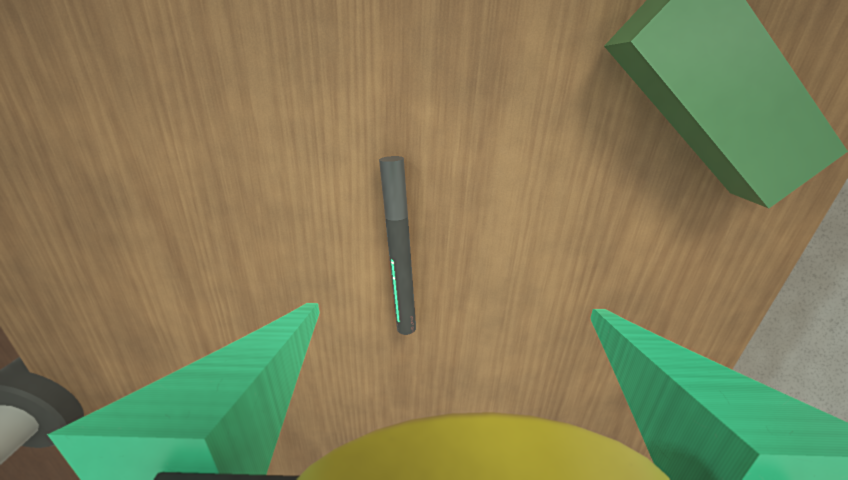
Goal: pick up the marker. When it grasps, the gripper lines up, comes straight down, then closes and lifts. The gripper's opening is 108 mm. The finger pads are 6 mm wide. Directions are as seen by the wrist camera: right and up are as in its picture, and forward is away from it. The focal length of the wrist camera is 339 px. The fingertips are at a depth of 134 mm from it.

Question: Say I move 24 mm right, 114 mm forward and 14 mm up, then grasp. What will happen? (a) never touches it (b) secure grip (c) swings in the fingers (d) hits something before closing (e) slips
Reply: d
